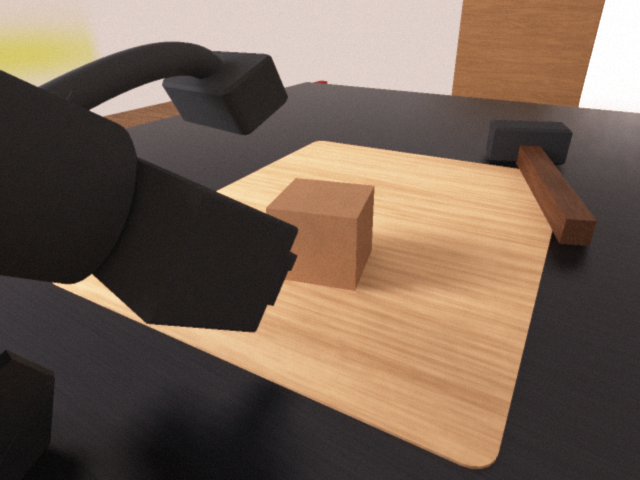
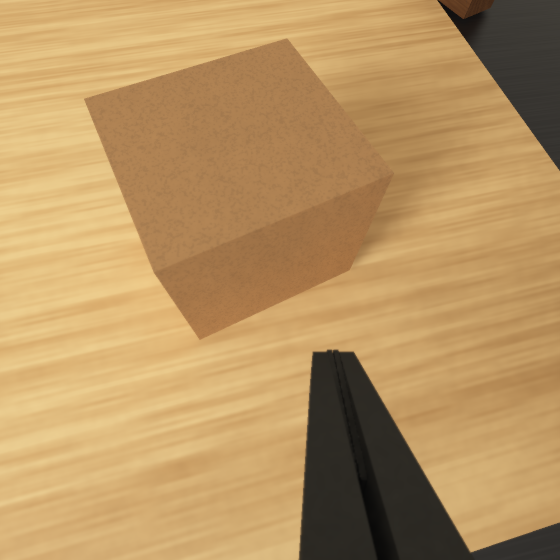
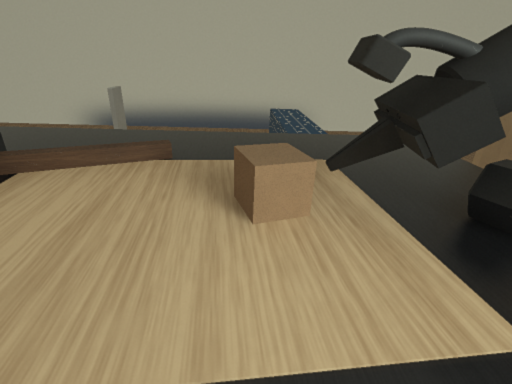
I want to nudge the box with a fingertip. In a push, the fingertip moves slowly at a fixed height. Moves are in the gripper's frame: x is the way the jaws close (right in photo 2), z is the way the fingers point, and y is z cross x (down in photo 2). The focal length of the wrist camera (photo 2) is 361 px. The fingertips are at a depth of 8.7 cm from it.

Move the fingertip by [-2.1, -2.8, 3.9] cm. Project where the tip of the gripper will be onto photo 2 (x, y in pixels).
[251, 199]

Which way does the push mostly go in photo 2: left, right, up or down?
up

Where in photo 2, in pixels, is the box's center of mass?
[240, 199]

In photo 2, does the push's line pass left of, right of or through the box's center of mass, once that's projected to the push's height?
Through it

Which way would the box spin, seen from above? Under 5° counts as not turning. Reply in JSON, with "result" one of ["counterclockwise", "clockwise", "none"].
{"result": "none"}

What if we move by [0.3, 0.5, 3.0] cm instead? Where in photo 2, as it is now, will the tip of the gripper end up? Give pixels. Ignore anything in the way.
[327, 310]

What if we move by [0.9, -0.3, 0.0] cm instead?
[369, 355]

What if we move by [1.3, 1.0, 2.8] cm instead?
[356, 327]

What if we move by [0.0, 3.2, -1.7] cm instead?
[328, 510]
